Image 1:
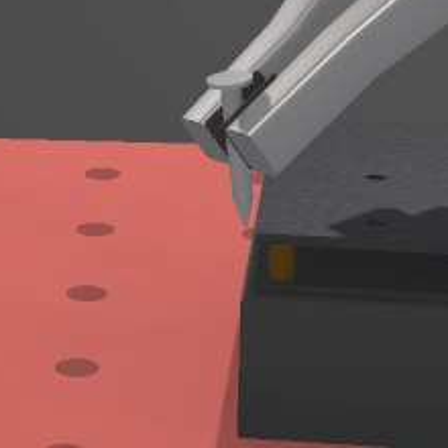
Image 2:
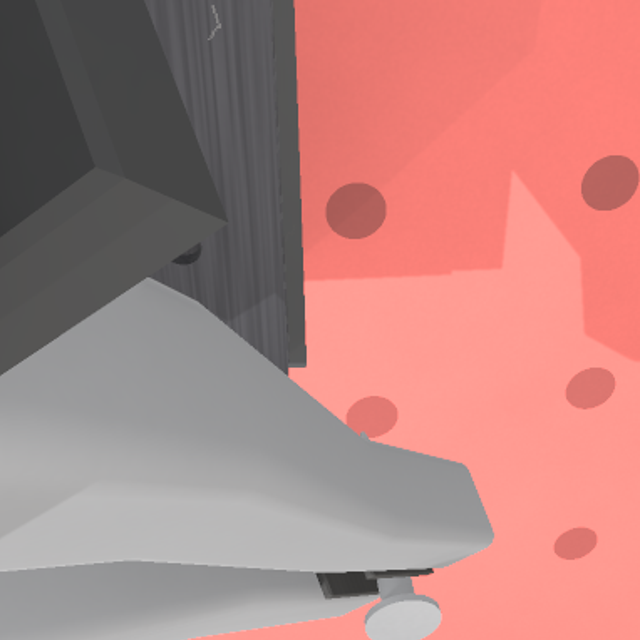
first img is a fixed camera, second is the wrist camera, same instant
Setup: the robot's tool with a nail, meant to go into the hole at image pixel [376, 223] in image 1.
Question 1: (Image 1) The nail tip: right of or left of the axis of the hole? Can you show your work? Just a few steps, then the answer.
Tip at (246, 227), hole at (376, 223)
Gap along the axis ≈ 3.9 mm
Pushed straight in, it lands at (245, 245)
Its miss has a component of 129.6 px left
Scale that way ≈ 4.89 px/mm
Offset = 129.6 / 4.89 = 26.5 mm
Answer: Left
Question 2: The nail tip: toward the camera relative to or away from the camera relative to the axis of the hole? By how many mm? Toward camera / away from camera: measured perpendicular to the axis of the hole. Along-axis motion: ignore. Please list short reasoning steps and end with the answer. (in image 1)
Image 1: tip at (246, 227), hole at (376, 223)
Image 2: tip at (362, 433), hole at (181, 247)
Let g be the gap along the axis, d the offset away from image 1's camera, and s the offset to the right in image 1
s ≈ -26.5 mm
In image 1 it looks -2.2 mm out along the axis: 0.96 g + 0.27 d + 0.01 s = -2.2
In image 2 it looks 26.5 mm across the axis (right is positive): -0.98 d - 0.22 s = 26.5
Solving: g = 3.9 mm, d = -21.1 mm
Answer: 21.1 mm toward
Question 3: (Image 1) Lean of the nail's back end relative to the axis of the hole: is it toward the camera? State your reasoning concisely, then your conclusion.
If it were straight, the nail would be seen about 74° from end-on
It's seen about 69° from end-on
Its back end leans 74 - 69 = 5° toward the camera, so its tip points away from the camera
Answer: Yes
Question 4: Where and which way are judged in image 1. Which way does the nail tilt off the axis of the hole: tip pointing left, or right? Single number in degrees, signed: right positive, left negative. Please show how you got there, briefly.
Tip at (246, 227)
30 mm back along its center line: (230, 85)
If it were straight, that would be at (250, 80)
The difference has a component of 19.5 px left
At about 5.03 px/mm, that's 19.5 / 5.03 = 3.9 mm
Its back end leans asin(3.9 / 30) = 7° that way, so its tip points right
Answer: 7
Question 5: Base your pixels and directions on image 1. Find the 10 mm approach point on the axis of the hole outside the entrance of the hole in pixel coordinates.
(377, 176)
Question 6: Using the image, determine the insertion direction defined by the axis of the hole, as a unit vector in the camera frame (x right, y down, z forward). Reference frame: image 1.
[-0.02, 0.99, 0.12]
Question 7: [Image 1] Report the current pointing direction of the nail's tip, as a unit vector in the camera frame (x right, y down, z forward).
[0.12, 0.97, 0.20]
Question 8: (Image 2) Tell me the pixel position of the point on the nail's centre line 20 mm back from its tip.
(387, 547)
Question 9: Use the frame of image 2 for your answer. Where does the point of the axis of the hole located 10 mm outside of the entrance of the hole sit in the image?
(176, 292)
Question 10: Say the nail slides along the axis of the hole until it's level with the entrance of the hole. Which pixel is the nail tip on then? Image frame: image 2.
(361, 415)
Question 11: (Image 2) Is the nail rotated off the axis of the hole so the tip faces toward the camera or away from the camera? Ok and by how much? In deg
7° toward
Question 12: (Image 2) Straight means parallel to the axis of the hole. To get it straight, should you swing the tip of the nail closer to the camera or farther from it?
farther
